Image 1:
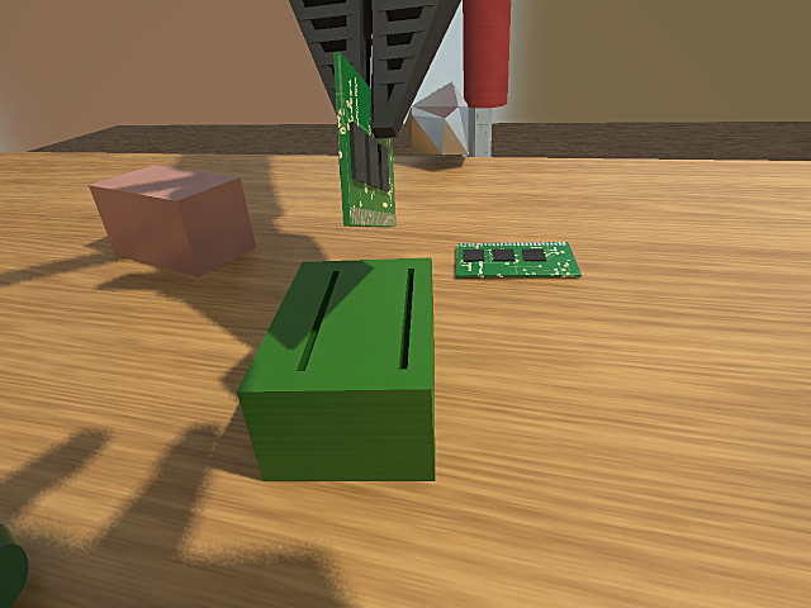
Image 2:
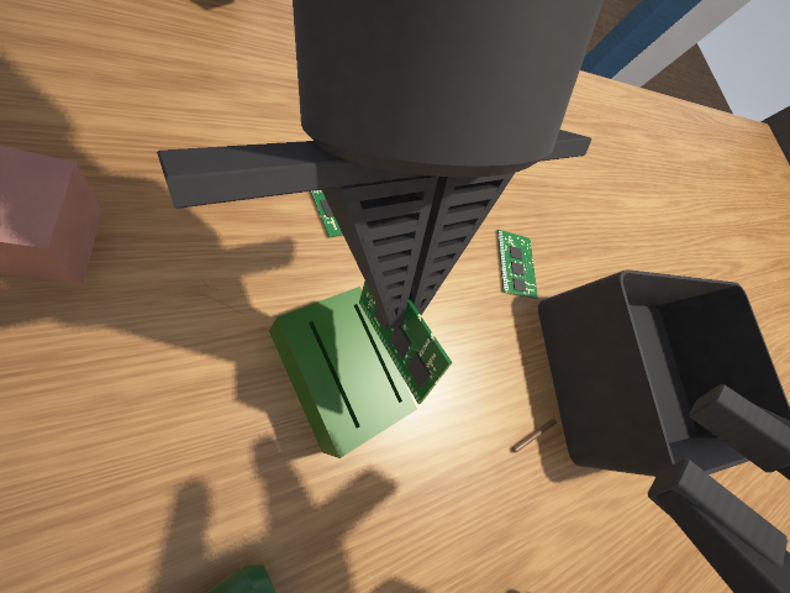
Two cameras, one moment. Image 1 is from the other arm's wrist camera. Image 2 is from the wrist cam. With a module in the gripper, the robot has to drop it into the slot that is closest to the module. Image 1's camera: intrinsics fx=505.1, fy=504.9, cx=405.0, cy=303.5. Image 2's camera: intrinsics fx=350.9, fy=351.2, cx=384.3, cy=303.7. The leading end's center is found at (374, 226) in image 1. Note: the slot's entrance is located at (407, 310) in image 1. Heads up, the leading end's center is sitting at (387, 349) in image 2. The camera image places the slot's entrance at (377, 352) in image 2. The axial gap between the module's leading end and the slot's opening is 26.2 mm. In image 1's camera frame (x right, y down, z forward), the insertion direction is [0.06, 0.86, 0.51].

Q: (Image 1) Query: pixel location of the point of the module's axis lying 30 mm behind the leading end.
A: (369, 108)
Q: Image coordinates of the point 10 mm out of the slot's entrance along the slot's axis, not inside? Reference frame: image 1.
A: (405, 280)
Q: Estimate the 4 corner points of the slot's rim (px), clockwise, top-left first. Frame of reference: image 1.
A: (407, 268), (414, 268), (407, 368), (398, 369)
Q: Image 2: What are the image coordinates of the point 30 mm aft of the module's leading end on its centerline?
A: (405, 308)
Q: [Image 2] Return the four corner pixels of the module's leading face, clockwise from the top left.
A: (359, 304), (362, 303), (420, 401), (417, 403)
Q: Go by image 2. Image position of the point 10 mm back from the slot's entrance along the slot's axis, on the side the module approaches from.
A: (385, 349)
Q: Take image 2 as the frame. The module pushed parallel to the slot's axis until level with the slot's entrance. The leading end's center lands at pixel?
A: (365, 358)
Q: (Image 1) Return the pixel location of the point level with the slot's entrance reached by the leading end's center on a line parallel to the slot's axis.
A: (382, 311)
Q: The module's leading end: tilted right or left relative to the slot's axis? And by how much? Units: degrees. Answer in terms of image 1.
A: left, 2.0 degrees
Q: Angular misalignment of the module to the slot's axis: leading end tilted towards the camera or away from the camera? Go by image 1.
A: towards
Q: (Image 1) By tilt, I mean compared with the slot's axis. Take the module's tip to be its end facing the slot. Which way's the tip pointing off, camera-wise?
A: Toward the camera.
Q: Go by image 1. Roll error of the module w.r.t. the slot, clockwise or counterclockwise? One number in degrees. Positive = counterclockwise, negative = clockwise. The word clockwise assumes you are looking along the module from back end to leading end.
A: -5.5
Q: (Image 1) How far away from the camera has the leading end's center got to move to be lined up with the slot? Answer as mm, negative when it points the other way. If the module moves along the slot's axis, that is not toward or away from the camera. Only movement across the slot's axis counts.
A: -1
